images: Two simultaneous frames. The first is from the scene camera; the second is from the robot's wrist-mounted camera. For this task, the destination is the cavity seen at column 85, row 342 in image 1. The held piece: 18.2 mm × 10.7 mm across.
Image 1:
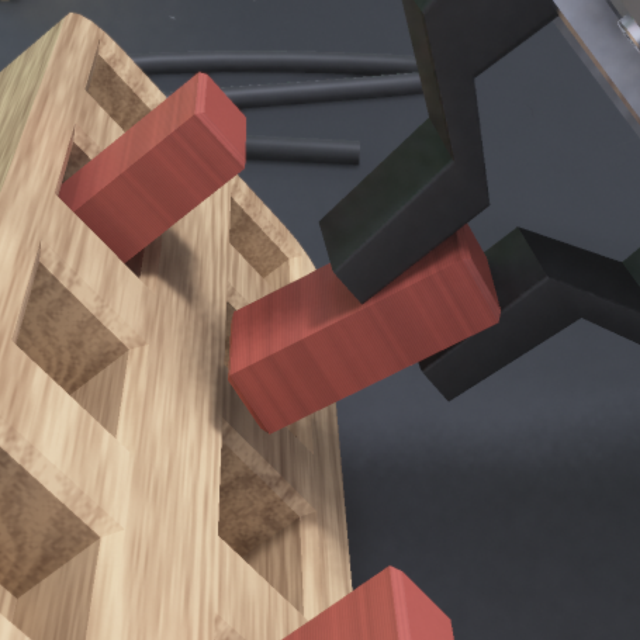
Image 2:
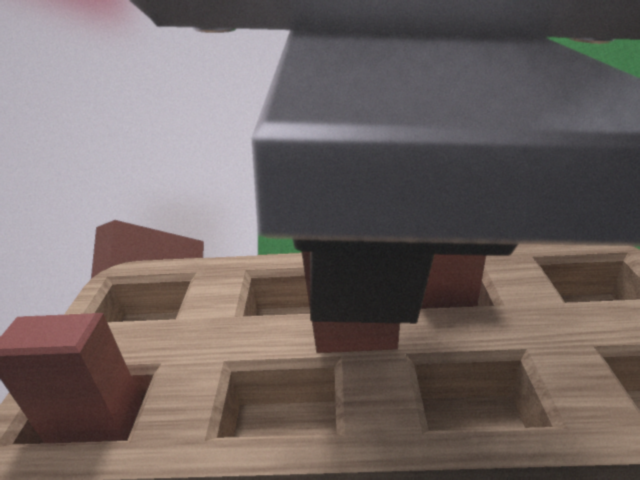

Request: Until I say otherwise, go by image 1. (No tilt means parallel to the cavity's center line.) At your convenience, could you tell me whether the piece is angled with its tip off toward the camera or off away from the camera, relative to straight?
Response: Toward
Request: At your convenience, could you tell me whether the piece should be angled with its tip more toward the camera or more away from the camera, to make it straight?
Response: Away
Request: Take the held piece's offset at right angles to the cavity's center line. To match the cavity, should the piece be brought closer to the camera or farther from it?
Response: Closer
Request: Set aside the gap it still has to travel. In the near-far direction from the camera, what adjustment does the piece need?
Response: Move it nearer the camera.
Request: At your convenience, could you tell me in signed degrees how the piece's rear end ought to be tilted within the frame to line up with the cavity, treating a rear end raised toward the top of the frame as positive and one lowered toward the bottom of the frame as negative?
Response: +10°
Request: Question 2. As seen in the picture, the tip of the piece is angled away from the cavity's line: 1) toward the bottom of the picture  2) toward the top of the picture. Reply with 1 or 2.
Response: 2
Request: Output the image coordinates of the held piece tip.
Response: [245, 374]
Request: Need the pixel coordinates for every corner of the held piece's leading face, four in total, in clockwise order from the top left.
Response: [231, 322], [261, 369], [260, 428], [227, 379]
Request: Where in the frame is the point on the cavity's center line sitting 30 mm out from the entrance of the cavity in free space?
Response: [269, 199]
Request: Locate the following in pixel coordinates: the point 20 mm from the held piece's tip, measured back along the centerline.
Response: [371, 311]
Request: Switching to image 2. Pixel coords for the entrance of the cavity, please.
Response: [288, 289]
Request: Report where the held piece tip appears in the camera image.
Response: [355, 333]
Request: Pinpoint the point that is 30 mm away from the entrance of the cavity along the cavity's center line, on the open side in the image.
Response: [277, 196]
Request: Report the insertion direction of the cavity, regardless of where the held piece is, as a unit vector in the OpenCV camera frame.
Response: [0.06, 0.83, 0.55]
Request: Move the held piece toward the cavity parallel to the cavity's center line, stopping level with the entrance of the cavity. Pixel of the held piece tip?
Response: [355, 350]
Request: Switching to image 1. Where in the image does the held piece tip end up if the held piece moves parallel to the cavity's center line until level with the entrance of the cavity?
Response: [215, 397]
